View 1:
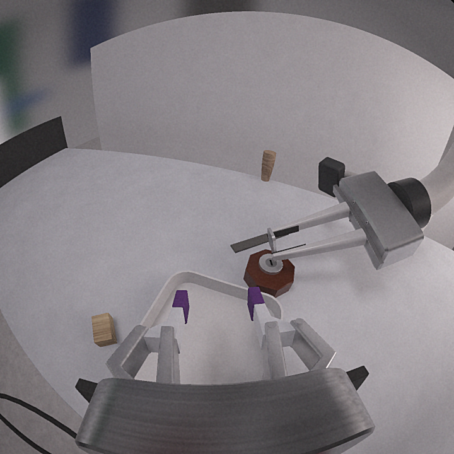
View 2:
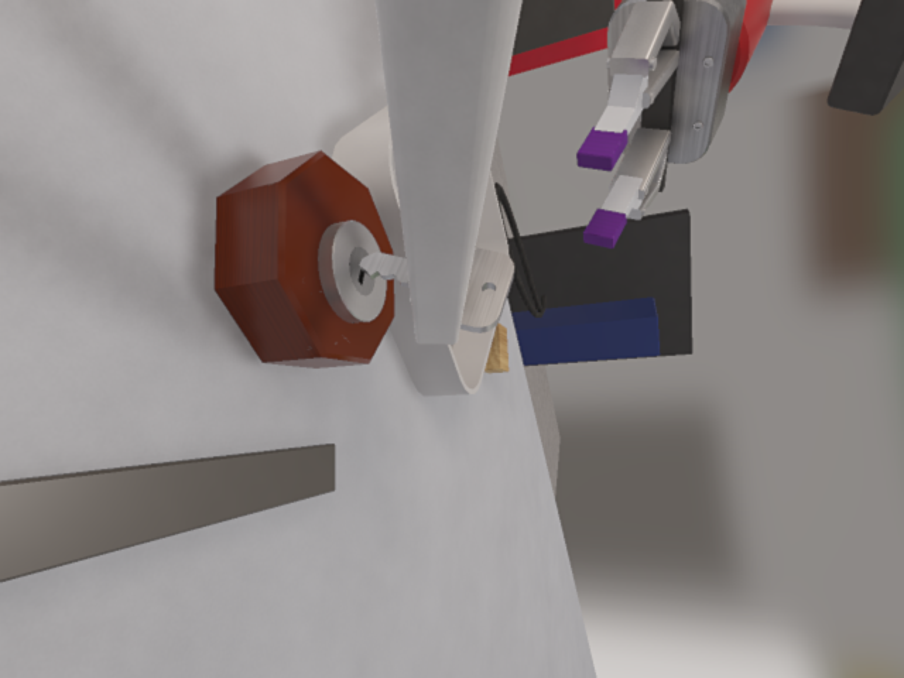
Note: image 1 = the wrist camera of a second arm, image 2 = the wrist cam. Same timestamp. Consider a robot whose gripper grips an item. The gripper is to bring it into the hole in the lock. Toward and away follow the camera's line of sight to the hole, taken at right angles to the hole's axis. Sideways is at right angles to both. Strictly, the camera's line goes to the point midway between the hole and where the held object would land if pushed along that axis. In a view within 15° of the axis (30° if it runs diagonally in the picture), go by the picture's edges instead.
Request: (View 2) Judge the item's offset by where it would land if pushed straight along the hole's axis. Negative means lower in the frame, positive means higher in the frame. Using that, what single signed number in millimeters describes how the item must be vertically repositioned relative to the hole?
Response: -2.2 mm
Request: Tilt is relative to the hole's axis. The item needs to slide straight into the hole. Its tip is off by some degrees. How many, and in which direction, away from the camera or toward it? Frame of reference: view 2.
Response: 2 degrees, toward the camera.
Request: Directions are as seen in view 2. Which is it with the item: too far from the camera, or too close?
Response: Too close to the camera, 2.4 mm.
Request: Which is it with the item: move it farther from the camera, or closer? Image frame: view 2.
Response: Move it farther from the camera, 2.4 mm.
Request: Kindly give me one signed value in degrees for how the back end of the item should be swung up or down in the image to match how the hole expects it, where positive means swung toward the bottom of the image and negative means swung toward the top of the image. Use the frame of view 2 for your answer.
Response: -20°
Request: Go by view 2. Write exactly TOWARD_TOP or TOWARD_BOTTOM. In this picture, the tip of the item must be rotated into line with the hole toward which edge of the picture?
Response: TOWARD_BOTTOM
